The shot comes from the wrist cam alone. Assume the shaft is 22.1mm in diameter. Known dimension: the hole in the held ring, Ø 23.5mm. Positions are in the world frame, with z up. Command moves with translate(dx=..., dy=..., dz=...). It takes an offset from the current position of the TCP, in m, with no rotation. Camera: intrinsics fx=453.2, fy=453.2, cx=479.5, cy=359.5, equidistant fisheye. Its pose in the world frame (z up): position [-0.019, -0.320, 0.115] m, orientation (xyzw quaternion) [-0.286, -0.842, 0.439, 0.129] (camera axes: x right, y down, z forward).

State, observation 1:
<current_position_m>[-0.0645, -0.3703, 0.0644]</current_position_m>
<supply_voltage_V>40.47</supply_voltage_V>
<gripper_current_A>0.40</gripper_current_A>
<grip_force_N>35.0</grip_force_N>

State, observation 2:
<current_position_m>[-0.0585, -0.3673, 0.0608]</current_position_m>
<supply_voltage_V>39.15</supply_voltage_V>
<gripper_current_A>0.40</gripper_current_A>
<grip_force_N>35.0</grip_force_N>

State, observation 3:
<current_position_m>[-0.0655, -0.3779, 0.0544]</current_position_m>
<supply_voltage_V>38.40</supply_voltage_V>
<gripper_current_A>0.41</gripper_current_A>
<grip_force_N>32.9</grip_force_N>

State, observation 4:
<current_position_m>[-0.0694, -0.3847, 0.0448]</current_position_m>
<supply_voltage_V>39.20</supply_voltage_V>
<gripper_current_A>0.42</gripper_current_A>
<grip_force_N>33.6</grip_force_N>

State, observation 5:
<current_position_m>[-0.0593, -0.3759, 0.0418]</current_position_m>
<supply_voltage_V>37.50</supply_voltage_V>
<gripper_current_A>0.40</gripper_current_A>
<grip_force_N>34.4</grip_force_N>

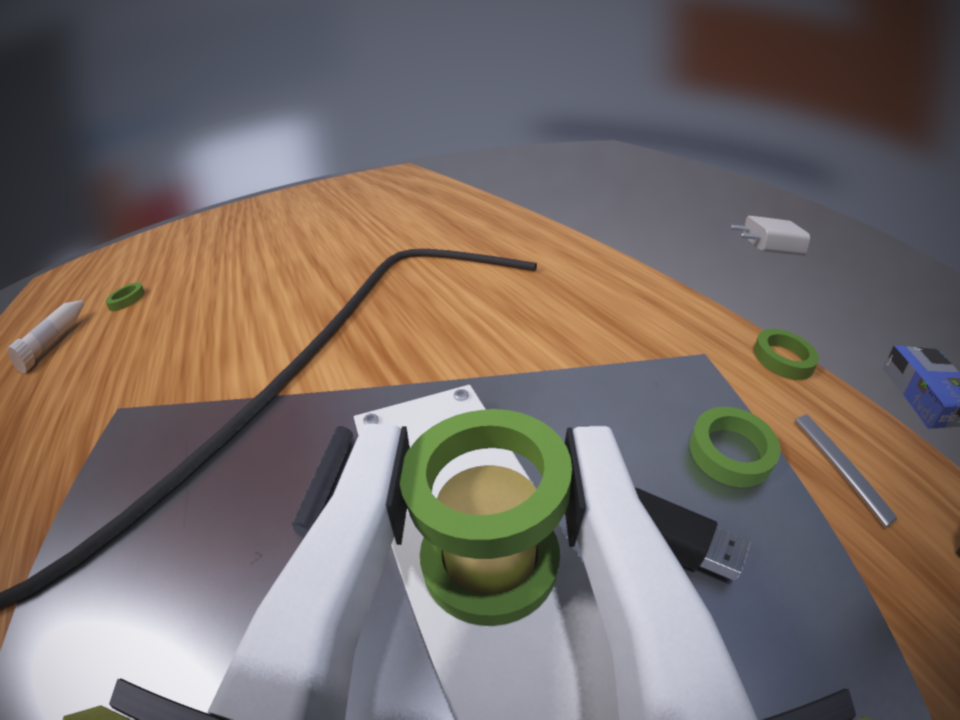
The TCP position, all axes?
[-0.0593, -0.3759, 0.0418]

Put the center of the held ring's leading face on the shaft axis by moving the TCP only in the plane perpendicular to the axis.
translate(dx=0.0014, dy=0.0018, dz=0.0000)
